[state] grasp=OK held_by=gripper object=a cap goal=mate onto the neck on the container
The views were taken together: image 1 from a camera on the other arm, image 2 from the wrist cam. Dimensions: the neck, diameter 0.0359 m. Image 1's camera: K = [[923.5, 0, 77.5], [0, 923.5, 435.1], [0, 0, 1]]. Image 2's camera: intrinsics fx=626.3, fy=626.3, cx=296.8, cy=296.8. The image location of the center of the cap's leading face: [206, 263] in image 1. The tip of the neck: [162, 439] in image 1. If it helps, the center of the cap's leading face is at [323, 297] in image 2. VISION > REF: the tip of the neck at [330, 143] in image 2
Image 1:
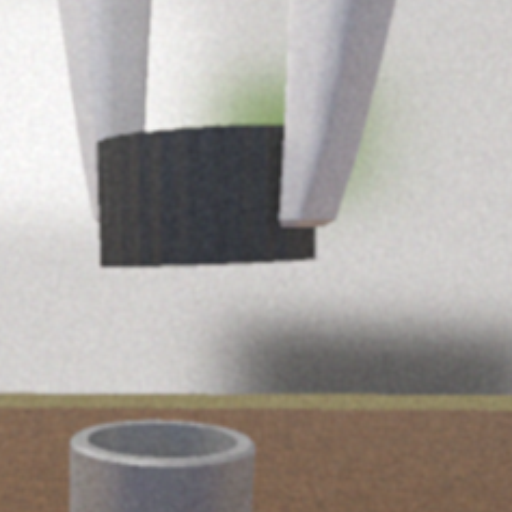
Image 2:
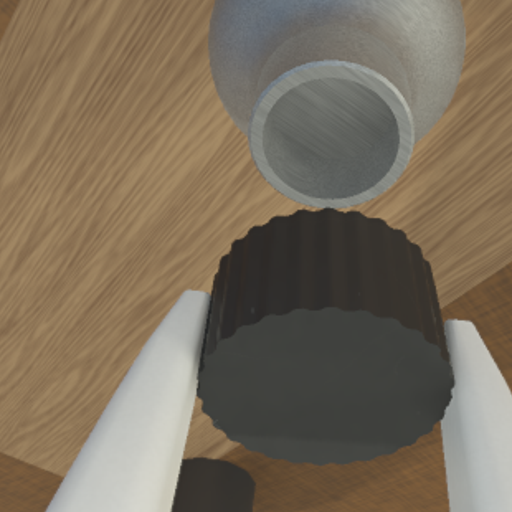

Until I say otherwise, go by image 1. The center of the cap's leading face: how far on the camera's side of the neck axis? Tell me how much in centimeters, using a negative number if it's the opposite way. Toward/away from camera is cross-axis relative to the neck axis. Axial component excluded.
-1.1
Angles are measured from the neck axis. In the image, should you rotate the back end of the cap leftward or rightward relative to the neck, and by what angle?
Rightward, 3°
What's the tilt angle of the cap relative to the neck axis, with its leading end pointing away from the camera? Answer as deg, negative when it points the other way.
-1
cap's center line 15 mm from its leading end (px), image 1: [205, 184]
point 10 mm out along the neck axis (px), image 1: [163, 388]
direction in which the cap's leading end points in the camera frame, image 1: [0.04, 0.98, 0.20]
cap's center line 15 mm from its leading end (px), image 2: [324, 357]
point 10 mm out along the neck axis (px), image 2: [328, 169]
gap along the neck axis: 3.3 cm
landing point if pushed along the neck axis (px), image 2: [328, 195]
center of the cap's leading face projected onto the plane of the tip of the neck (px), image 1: [200, 427]
